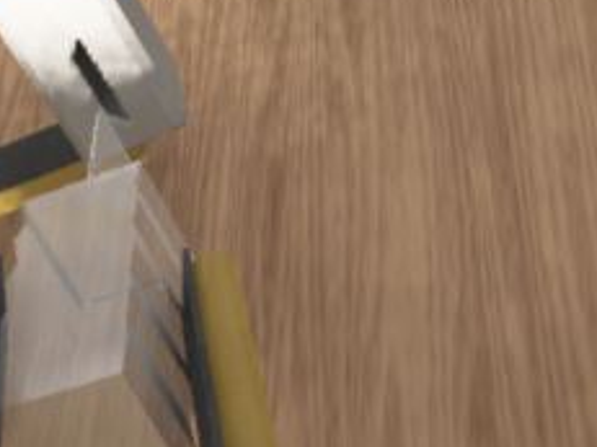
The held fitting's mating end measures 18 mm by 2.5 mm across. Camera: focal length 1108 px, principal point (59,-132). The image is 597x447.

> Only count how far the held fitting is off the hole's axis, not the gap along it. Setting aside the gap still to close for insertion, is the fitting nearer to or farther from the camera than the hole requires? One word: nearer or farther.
farther

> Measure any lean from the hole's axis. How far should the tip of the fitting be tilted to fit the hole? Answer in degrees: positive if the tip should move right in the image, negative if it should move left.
-6.5°

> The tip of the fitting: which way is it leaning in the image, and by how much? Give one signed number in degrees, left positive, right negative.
-6.5°

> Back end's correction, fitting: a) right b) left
a

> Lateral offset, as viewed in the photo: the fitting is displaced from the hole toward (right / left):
Right
